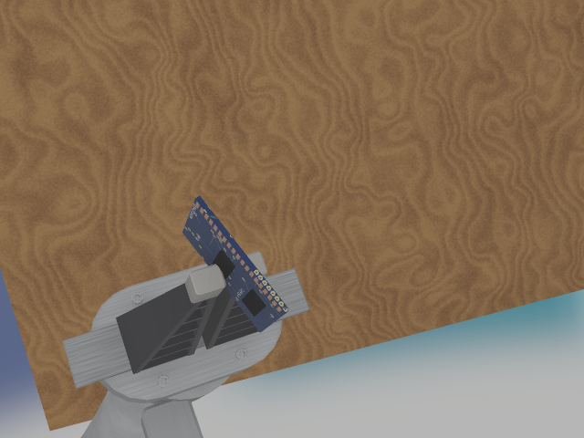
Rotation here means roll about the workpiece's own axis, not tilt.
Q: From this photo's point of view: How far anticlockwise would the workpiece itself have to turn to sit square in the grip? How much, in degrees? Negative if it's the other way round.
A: -19

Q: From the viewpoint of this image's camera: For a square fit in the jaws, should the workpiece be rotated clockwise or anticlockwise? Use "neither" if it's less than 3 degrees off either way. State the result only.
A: clockwise

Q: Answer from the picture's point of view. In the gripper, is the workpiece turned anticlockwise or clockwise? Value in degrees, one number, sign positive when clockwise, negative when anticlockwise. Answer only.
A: -19
